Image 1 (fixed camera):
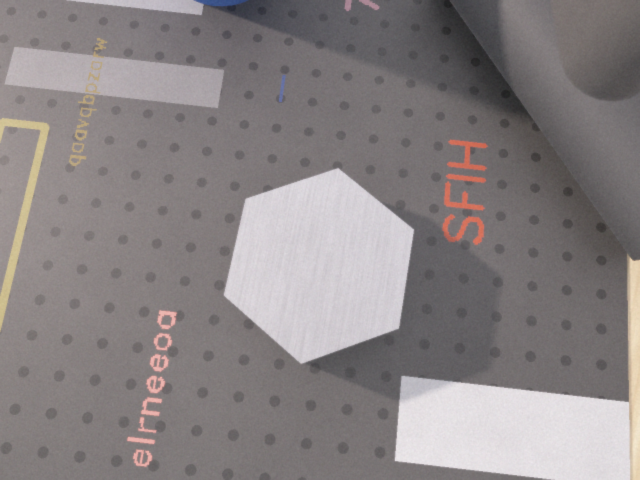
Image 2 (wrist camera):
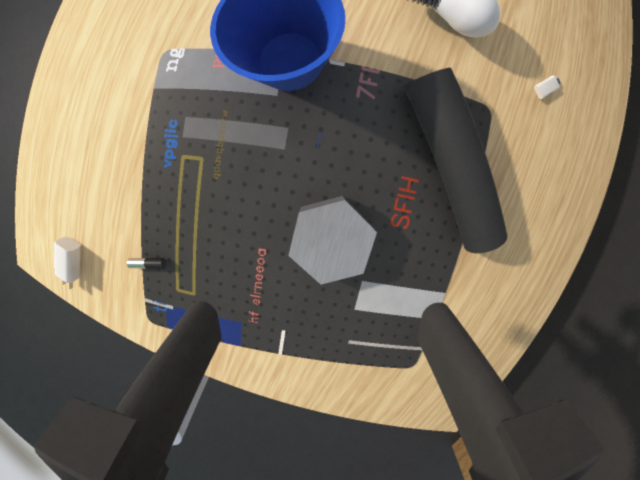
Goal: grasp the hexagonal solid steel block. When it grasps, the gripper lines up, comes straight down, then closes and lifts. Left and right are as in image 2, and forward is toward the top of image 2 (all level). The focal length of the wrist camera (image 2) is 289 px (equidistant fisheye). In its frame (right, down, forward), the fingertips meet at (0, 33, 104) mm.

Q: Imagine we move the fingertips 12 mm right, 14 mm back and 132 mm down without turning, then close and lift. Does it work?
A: Yes

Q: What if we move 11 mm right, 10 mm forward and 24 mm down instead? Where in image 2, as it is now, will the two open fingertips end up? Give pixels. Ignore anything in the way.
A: (257, 276) and (429, 276)

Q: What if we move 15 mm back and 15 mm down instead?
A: (235, 333) and (404, 334)
